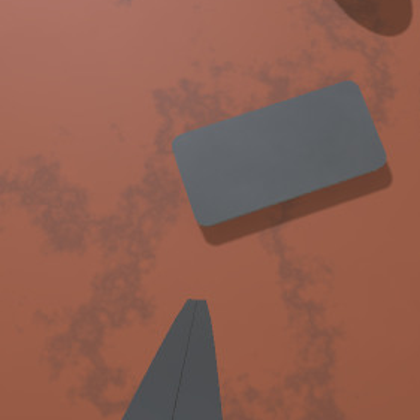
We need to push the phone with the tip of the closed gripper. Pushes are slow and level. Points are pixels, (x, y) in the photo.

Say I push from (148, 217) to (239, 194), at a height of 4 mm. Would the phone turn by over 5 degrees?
Yes
